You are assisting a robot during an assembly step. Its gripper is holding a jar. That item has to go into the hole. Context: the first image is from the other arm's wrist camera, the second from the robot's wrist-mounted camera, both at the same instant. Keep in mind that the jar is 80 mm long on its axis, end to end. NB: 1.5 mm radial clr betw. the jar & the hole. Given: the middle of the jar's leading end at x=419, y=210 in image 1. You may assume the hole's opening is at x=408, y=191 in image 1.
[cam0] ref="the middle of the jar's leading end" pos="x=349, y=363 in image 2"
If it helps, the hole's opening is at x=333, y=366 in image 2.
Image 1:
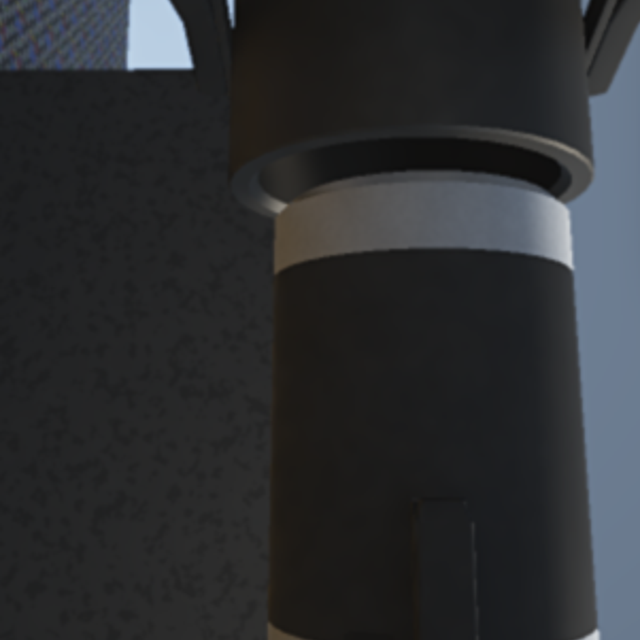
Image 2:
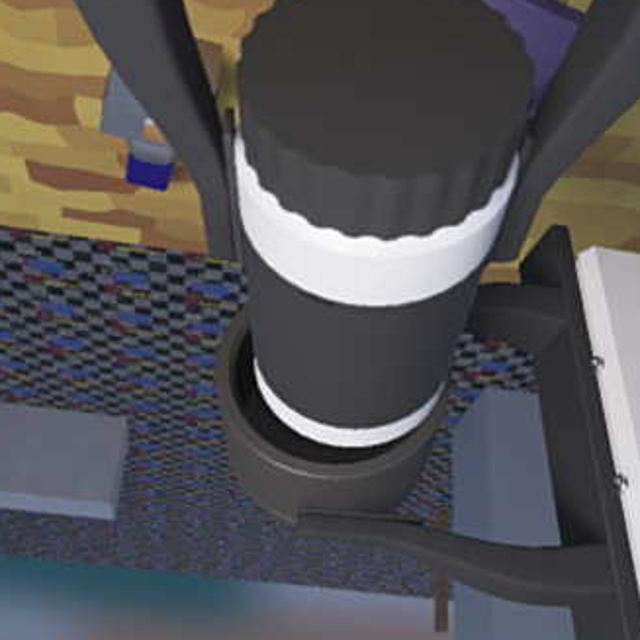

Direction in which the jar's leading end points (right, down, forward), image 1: [0.00, -0.97, 0.25]
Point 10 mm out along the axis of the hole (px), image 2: x=335, y=344
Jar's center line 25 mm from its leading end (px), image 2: x=357, y=299
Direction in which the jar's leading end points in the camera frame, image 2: [-0.01, 0.47, 0.88]
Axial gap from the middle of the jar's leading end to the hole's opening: 4 mm
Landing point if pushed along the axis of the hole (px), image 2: x=348, y=371
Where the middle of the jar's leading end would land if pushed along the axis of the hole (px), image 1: x=418, y=184
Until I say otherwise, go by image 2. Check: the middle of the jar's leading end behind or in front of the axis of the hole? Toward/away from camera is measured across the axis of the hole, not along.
In front
